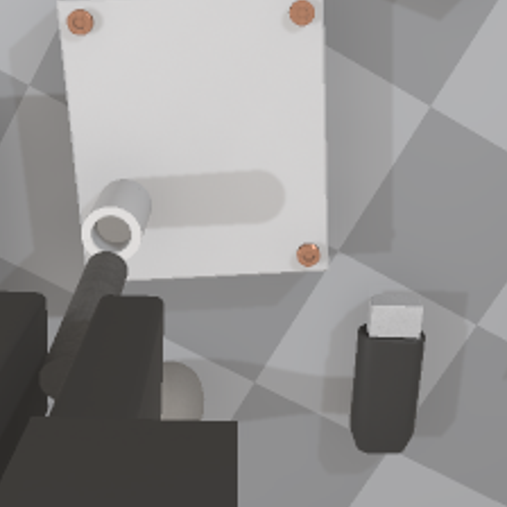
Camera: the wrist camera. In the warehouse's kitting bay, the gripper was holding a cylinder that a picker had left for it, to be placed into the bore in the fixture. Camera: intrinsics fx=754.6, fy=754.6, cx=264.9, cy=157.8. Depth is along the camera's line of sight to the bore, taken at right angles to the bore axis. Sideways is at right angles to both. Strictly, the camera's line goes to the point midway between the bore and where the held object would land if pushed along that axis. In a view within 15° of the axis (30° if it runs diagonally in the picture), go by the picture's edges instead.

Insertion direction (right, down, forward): [-0.04, -0.26, 0.96]
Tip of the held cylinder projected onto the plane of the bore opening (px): (127, 220)
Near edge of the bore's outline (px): (118, 218)
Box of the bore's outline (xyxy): [91, 216, 131, 253]
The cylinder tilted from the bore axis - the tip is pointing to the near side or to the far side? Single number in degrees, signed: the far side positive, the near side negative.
-6
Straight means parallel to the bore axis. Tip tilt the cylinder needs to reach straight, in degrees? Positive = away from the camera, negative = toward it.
+6°
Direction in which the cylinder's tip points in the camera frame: [-0.01, -0.36, 0.93]
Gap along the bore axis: 0.0278 m
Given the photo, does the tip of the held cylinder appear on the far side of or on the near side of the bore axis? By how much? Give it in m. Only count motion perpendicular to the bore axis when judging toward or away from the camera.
0.0047 m to the near side
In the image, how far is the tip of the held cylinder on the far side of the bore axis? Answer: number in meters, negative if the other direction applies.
-0.0047
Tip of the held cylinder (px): (107, 269)
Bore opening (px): (111, 235)
